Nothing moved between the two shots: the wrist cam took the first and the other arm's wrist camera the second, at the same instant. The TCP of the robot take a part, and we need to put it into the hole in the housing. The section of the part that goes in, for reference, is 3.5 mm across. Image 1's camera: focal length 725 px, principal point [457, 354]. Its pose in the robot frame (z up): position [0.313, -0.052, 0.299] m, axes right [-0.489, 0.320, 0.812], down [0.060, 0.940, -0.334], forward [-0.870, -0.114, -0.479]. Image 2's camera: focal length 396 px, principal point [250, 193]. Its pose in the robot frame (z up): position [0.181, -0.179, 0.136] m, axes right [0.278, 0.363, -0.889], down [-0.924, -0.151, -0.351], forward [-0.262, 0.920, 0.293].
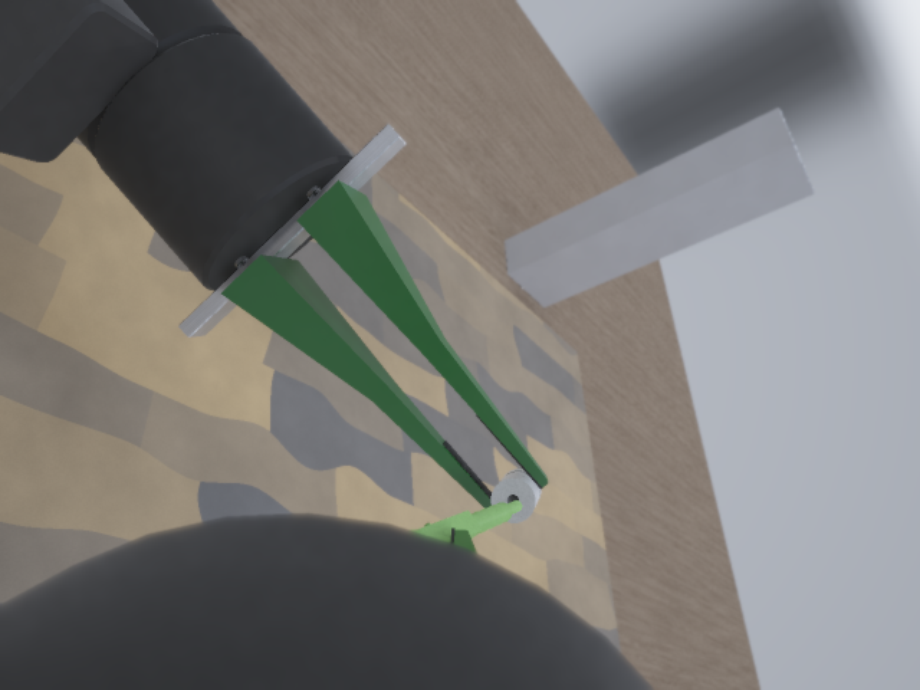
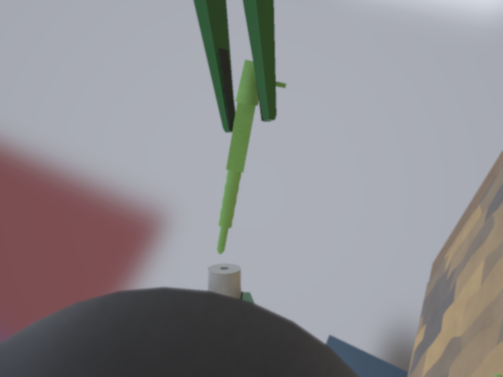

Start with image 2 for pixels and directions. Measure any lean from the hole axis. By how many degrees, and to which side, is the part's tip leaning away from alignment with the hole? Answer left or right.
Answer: 10 degrees, left
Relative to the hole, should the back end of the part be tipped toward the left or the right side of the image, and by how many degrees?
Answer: Toward the left side, 10 degrees
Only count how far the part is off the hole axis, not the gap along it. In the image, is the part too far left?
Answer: Yes
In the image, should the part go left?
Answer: No
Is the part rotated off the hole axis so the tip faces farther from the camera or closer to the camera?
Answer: Farther
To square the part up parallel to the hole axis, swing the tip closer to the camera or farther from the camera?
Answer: Closer
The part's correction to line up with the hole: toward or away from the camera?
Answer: Toward
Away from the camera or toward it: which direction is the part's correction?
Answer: Toward the camera.
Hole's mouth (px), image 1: [513, 500]
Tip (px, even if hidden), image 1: [519, 505]
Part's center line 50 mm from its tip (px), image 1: [446, 535]
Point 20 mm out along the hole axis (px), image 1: [505, 513]
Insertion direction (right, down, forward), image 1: [0.20, 0.01, 0.98]
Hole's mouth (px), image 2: [224, 268]
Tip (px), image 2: [220, 253]
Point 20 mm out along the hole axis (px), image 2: [223, 223]
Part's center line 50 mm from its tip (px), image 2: [239, 142]
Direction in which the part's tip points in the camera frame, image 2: [-0.18, 0.94, 0.30]
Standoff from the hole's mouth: 6.3 mm
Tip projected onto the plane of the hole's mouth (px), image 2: [220, 267]
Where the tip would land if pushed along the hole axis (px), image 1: [521, 501]
